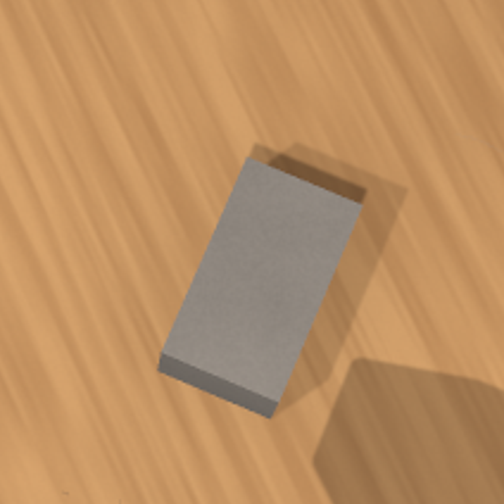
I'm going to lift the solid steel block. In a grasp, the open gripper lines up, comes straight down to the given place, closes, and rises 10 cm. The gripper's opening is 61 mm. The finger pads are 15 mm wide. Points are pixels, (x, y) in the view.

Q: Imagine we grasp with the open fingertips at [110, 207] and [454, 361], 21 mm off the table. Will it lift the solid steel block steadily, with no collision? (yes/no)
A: no
